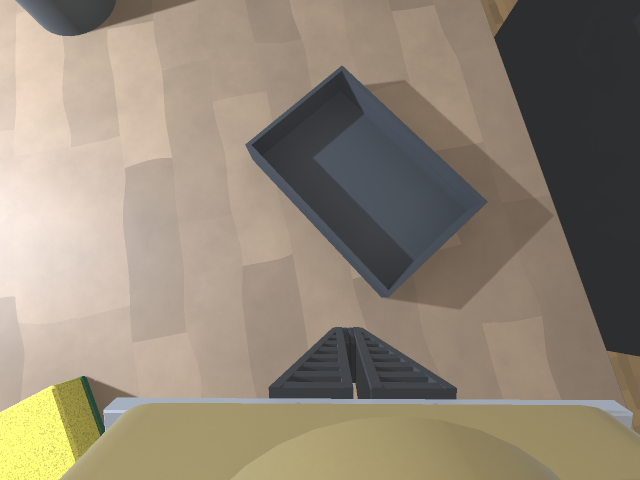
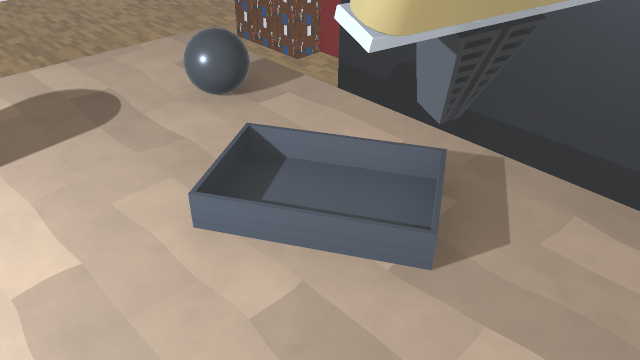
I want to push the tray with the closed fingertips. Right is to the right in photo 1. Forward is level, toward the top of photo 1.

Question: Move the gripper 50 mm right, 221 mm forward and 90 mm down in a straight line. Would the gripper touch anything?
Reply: No.
